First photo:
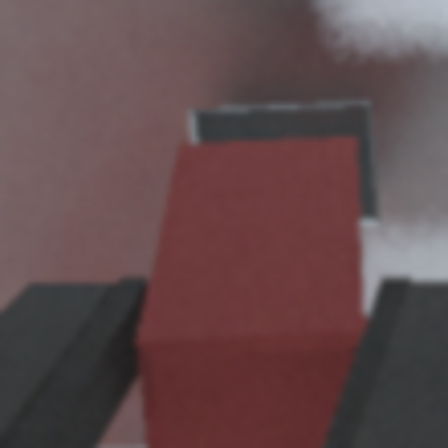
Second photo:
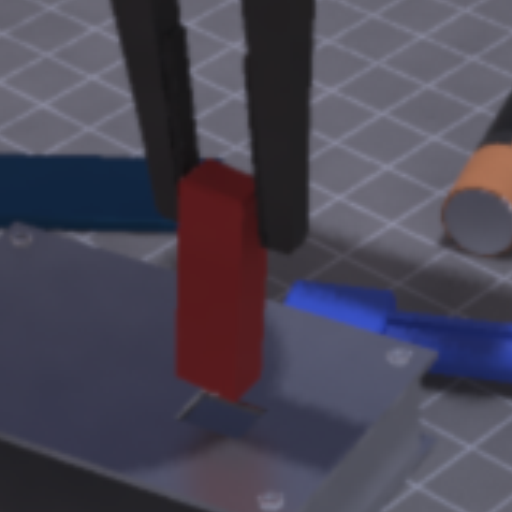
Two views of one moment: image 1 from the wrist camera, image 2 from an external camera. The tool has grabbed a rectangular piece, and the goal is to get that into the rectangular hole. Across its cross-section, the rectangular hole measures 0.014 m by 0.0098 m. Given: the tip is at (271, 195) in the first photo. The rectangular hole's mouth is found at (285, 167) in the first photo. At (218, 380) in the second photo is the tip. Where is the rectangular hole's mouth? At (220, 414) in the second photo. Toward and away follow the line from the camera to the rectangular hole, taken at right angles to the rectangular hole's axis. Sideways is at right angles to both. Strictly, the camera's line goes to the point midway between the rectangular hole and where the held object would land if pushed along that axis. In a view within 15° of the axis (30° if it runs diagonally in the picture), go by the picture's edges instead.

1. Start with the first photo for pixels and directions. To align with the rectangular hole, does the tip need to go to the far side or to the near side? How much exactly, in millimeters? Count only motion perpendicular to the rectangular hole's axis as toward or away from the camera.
0.0 mm

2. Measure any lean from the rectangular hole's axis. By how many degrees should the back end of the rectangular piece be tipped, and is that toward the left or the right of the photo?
6°, toward the left.

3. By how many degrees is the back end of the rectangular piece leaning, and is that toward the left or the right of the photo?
6°, toward the right.

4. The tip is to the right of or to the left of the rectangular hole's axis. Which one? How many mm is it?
Left, 0.1 mm

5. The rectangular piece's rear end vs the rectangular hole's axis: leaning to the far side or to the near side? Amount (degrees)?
Near side, 3°

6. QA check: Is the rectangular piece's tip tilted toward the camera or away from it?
The tip is tilted 3° away from the camera.
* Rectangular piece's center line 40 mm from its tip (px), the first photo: (259, 376)
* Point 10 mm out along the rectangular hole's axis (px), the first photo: (269, 203)
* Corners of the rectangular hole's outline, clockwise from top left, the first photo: (193, 113), (366, 106), (375, 220), (205, 228)
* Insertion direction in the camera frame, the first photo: [-0.04, -0.33, 0.94]
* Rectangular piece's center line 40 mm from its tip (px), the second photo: (224, 207)
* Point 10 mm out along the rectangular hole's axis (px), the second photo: (217, 372)
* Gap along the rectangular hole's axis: 8.1 mm
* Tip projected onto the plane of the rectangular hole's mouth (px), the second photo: (220, 413)
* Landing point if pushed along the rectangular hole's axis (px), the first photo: (283, 166)
